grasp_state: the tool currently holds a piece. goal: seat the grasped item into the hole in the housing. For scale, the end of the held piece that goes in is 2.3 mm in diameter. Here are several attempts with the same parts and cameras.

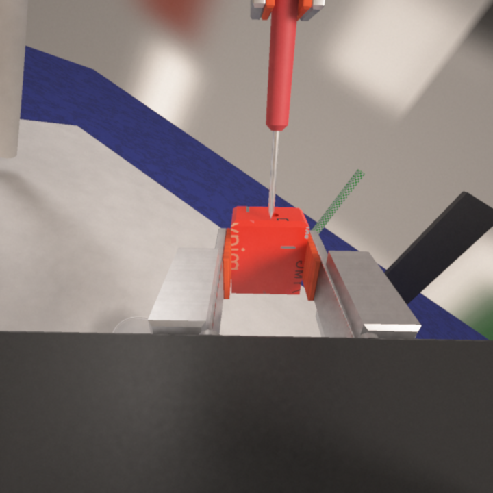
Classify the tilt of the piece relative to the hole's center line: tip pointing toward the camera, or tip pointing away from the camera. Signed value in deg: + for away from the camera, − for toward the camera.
-3
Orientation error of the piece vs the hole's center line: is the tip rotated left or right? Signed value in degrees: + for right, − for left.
0
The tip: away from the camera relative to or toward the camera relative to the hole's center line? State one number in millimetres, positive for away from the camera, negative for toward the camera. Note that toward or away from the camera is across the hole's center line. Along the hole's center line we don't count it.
-4.8

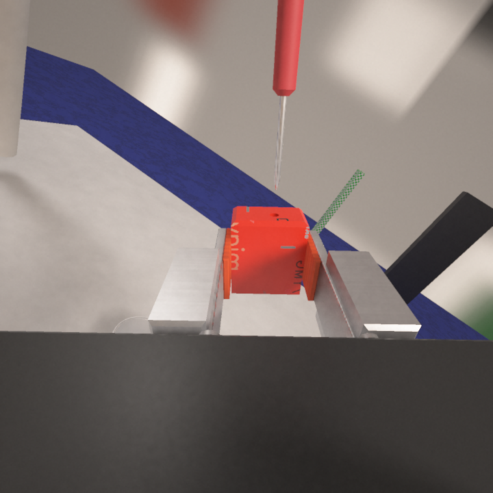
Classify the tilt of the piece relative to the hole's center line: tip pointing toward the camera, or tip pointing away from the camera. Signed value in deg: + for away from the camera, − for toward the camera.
0
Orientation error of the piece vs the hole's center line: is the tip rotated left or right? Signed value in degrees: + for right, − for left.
0
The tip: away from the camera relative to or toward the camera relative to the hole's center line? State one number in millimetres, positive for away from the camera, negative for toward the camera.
0.0

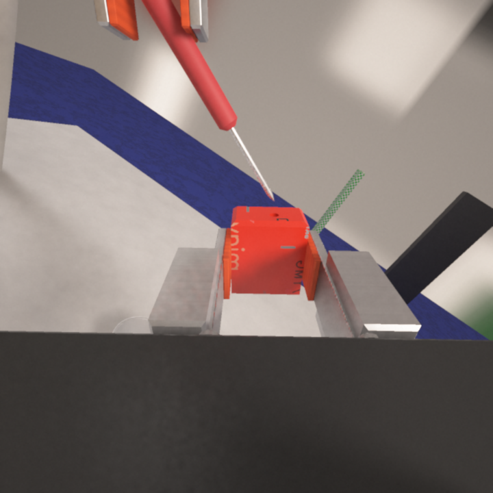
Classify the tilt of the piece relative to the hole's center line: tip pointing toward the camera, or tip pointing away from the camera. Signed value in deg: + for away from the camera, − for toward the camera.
4
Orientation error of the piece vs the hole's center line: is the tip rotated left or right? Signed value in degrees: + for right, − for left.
32
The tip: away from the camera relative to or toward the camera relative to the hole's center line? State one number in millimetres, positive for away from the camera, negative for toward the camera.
3.1

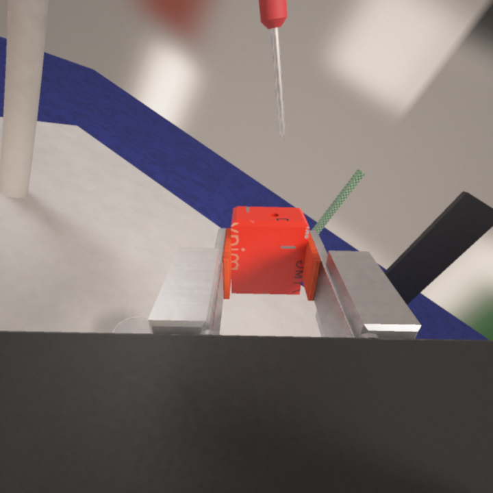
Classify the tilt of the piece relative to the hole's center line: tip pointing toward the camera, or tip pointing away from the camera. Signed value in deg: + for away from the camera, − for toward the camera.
8
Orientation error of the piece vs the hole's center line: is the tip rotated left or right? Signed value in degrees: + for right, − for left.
9
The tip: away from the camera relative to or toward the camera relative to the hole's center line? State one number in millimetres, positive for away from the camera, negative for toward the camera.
-0.2

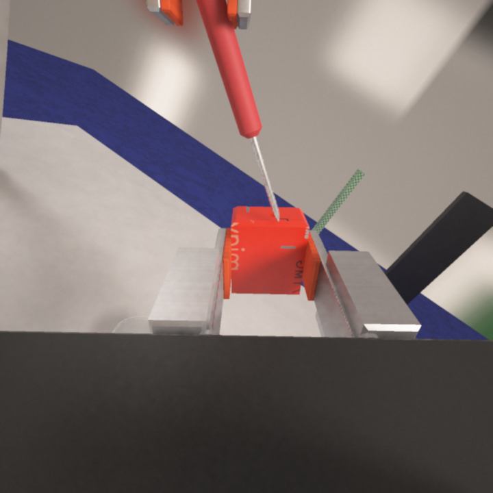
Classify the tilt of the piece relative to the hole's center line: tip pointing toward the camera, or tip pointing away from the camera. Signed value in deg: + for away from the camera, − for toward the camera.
3
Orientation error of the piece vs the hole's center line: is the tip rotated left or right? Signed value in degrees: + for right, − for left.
20
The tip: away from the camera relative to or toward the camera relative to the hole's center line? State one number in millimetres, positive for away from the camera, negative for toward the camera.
-7.6

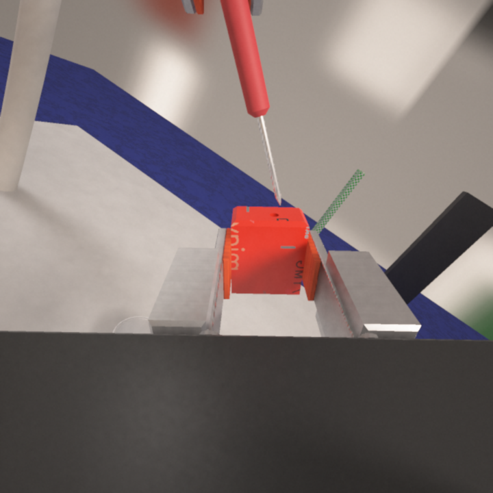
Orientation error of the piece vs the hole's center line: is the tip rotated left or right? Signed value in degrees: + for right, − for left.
17
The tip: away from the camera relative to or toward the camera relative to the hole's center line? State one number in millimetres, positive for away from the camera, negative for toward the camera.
-4.0

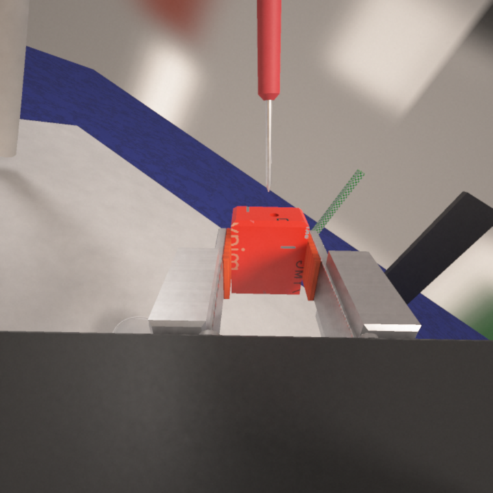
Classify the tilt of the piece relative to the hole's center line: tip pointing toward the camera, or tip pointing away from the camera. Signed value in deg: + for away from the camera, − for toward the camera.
-5
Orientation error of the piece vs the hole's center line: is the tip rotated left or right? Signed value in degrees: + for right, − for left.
4
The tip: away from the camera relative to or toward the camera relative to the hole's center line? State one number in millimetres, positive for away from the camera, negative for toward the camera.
1.4

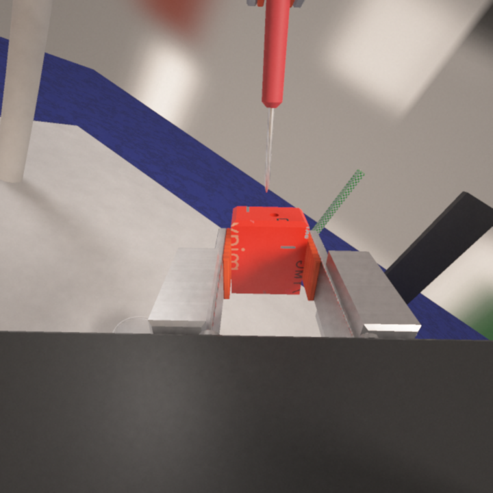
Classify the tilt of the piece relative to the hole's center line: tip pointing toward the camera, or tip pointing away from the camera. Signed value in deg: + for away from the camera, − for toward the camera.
0
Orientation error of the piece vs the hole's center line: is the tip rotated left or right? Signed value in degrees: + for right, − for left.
0
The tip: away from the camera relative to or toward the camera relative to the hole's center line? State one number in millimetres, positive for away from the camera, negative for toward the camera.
8.6
